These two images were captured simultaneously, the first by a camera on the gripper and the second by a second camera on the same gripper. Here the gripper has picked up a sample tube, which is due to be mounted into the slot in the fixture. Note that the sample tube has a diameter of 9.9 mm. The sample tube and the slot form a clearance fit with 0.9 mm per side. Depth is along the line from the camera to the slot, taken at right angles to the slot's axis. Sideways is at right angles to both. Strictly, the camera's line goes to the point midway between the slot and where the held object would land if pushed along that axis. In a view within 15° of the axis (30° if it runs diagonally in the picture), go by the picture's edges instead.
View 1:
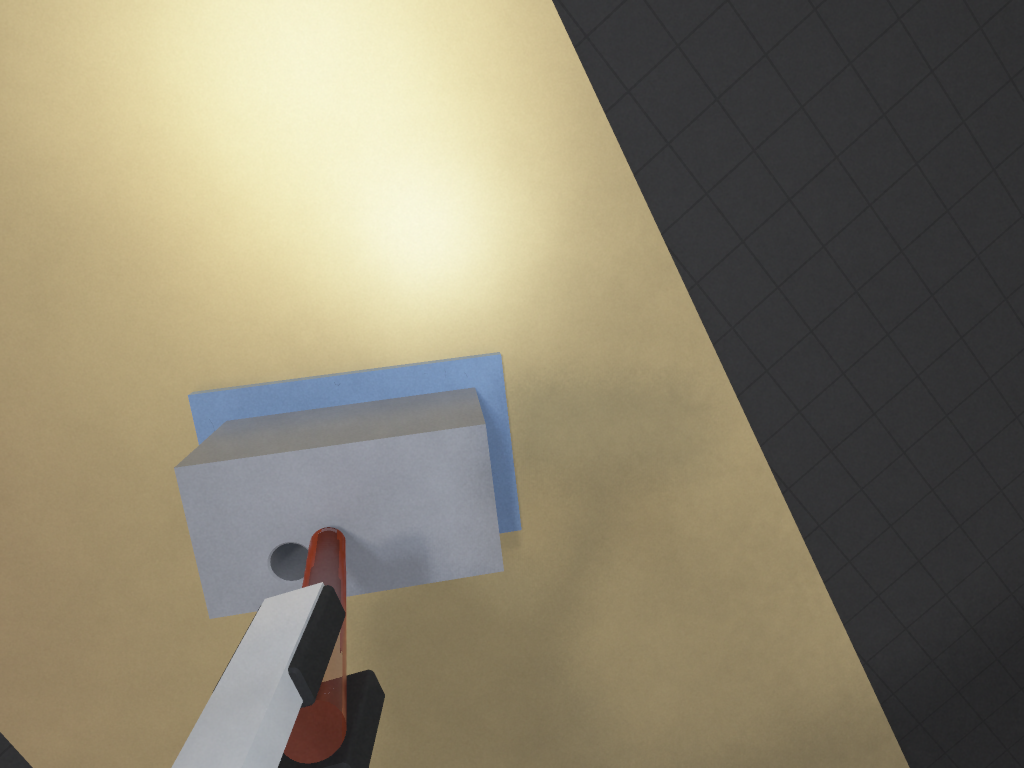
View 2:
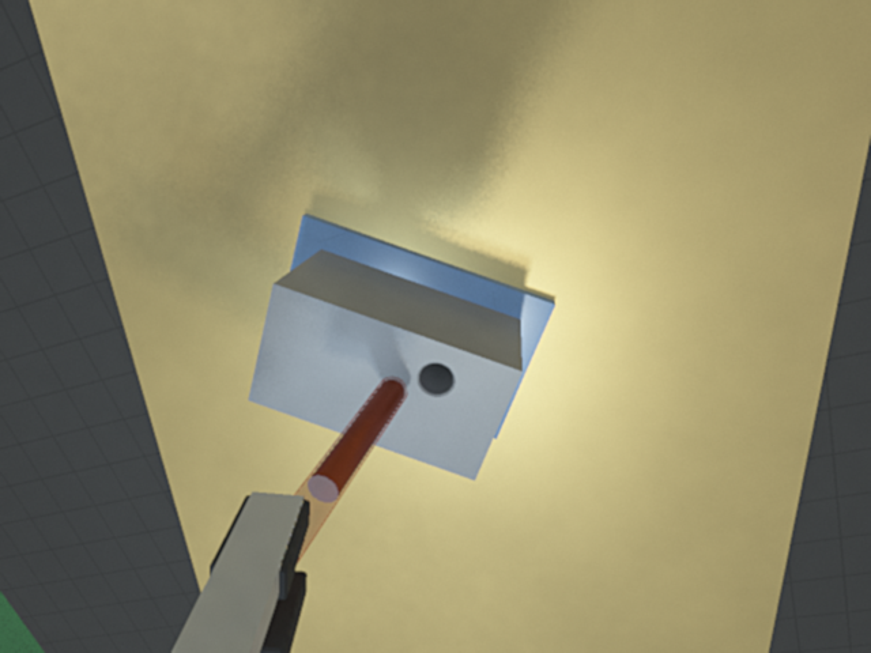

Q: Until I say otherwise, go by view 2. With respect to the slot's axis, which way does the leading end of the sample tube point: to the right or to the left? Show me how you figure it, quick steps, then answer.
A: Leading end at (394, 388)
50 mm back along its center line: (324, 487)
If it were straight, that would be at (354, 482)
The difference has a component of 27.4 px to the left
At about 4.02 px/mm, that's 27.4 / 4.02 = 6.8 mm
Its back end leans asin(6.8 / 50) = 8° that way, so its leading end points to the right
Final answer: Right
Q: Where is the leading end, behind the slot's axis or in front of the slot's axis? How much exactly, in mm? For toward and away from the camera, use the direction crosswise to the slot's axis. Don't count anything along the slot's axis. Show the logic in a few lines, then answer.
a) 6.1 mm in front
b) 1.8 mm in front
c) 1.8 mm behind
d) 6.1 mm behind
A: View 2: leading end at (394, 388), slot at (436, 379)
View 1: leading end at (327, 543), slot at (291, 563)
Let g be the gap along the axis, d the offset away from view 2's camera, and s the offset to the right in view 2
s ≈ -12.0 mm
In view 2 it looks 6.5 mm out along the axis: 0.47 g + 0.88 d + 0.06 s = 6.5
In view 1 it looks -8.1 mm out along the axis: 0.48 g - 0.75 d + 0.45 s = -8.1
Solving: g = 3.9 mm, d = 6.1 mm
Final answer: d
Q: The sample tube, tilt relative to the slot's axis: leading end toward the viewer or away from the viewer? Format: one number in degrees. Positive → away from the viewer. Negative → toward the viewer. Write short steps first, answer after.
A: If it were straight, the sample tube would be seen about 30° from end-on
It's seen about 37° from end-on
Its back end leans 37 - 30 = 7° away from the viewer, so its leading end points toward the viewer
Final answer: -7
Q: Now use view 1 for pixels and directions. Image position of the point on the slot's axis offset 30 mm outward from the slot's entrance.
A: (266, 620)
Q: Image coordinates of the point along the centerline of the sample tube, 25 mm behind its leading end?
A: (325, 575)
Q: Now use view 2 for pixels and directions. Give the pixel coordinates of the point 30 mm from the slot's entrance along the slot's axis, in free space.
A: (422, 427)
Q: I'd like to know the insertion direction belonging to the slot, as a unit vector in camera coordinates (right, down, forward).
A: [0.13, -0.36, 0.92]
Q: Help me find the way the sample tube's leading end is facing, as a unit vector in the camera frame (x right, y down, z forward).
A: [0.29, -0.40, 0.87]
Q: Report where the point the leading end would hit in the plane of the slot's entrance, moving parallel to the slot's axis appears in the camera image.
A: (397, 382)
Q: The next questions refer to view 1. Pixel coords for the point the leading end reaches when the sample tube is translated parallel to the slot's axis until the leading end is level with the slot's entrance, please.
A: (329, 537)
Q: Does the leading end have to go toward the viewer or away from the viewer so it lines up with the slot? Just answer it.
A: Away
